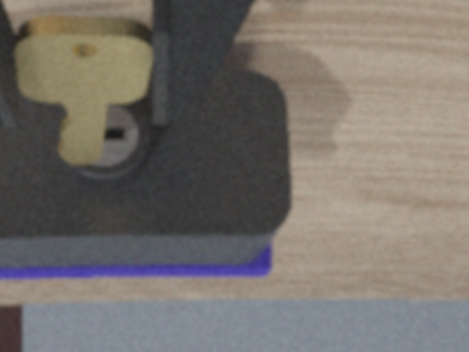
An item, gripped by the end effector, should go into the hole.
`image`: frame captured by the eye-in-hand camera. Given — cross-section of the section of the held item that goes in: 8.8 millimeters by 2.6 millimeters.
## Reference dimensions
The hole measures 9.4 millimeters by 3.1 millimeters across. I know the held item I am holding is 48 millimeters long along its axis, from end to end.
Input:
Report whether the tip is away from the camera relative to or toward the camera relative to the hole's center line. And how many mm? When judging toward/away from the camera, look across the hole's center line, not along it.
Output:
toward, 7 mm

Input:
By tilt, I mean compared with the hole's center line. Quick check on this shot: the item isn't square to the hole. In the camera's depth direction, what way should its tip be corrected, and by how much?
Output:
Away from the camera, 3°

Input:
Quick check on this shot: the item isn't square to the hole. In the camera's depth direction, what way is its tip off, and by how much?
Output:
Toward the camera, 3°

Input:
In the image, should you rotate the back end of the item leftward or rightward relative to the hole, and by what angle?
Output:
Leftward, 8°

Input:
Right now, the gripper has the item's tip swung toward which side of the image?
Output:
Left

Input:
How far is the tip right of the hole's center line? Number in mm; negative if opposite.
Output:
-6

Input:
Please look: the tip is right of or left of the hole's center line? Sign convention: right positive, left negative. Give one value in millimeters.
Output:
-6

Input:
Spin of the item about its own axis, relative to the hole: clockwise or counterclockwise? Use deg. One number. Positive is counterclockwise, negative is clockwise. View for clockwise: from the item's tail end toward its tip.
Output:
0
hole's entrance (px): (104, 134)
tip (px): (78, 158)
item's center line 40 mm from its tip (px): (84, 55)
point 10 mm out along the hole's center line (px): (100, 116)
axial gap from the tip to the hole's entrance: 7 mm
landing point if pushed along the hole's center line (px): (82, 170)
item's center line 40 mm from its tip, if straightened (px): (51, 74)
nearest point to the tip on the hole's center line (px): (101, 121)
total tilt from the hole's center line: 8°
